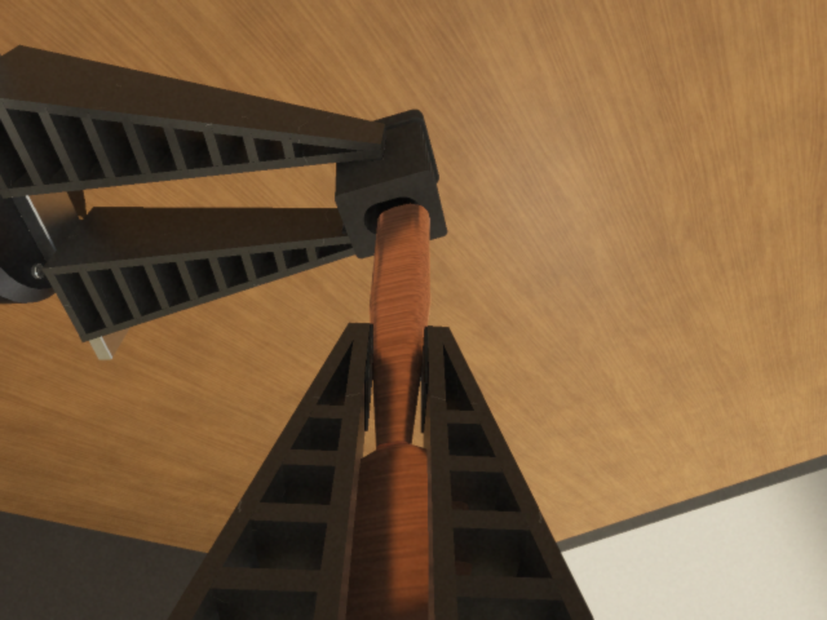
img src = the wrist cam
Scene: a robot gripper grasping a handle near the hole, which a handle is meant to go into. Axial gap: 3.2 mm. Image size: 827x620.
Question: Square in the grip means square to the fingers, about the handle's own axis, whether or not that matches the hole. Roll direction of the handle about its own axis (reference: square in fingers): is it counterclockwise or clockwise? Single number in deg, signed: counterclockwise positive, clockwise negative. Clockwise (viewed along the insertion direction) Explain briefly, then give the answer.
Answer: Across its leading end, its midline runs from [389, 216] to [418, 209]
Square in the fingers, that would run from [388, 212] to [419, 213]
So it's rolled about 18° counterclockwise
So: 18
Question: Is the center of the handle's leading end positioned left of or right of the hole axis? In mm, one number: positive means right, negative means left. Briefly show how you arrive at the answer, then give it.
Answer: Leading end at [403, 213], hole at [392, 216]
Gap along the axis ≈ 3.2 mm
Pushed straight in, it lands at [403, 207]
Its miss has a component of 11.4 px right
Scale that way ≈ 3.41 px/mm
Offset = 11.4 / 3.41 = 3.3 mm
So: 3.3
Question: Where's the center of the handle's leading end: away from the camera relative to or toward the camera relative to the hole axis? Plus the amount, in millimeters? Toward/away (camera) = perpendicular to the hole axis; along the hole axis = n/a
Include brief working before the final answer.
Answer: Leading end at [403, 213], hole at [392, 216]
Gap along the axis ≈ 3.2 mm
Pushed straight in, it lands at [403, 207]
Its miss has a component of 7.4 px toward the camera
Scale that way ≈ 3.02 px/mm
Offset = 7.4 / 3.02 = 2.5 mm
So: Toward, 2.5 mm
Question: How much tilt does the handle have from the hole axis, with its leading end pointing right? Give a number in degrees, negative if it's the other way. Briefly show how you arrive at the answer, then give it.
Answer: Leading end at [403, 213]
50 mm back along its center line: [398, 326]
If it were straight, that would be at [417, 320]
The difference has a component of 19.6 px left
At about 4.4 px/mm, that's 19.6 / 4.4 = 4.5 mm
Its rear end leans asin(4.5 / 50) = 5° that way, so its leading end points right
So: 5
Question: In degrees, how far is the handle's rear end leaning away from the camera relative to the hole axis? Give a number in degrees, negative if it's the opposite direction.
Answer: 1
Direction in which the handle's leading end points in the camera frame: [0.01, -0.63, 0.77]
